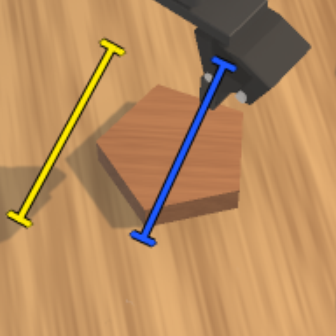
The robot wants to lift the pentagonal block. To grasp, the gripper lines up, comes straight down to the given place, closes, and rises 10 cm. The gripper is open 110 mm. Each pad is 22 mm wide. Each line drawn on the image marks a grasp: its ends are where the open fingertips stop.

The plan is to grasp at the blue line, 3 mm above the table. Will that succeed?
Yes
